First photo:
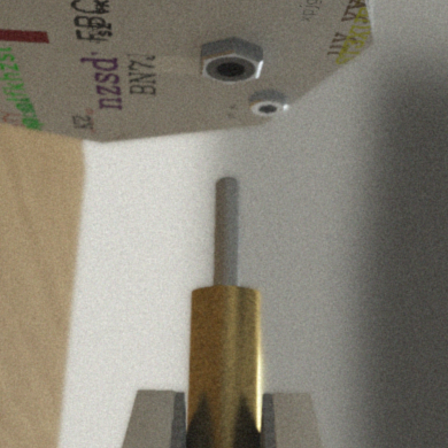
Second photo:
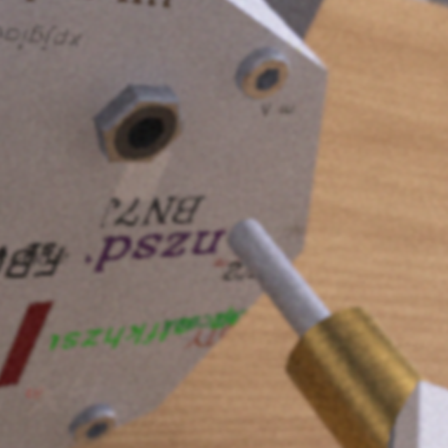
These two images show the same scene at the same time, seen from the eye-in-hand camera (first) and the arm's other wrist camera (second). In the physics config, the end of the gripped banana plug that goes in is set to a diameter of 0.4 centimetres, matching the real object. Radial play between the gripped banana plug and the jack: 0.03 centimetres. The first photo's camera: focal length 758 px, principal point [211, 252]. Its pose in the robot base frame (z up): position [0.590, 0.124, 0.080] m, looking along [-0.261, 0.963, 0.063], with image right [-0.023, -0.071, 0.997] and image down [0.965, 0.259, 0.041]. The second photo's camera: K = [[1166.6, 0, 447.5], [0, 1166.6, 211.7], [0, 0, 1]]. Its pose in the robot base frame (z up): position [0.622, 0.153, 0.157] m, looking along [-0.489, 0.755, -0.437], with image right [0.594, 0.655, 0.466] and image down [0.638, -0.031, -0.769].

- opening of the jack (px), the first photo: [230, 69]
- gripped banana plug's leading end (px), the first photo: [227, 179]
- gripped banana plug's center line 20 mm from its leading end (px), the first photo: [225, 306]
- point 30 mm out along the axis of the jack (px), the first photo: [227, 252]
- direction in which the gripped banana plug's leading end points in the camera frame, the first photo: [0.02, -0.96, 0.26]
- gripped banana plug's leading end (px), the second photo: [240, 230]
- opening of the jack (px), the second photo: [145, 132]
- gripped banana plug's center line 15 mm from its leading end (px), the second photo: [314, 324]
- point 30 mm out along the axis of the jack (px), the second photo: [282, 310]
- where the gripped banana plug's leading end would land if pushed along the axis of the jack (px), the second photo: [163, 132]
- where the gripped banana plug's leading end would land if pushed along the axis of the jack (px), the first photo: [229, 76]
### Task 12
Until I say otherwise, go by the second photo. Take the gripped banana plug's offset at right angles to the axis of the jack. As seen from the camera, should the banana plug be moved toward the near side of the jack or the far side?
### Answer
near
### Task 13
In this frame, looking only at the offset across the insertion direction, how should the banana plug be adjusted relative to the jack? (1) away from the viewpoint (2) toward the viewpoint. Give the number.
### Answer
2
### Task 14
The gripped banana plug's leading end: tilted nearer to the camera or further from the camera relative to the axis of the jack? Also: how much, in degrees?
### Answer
0°
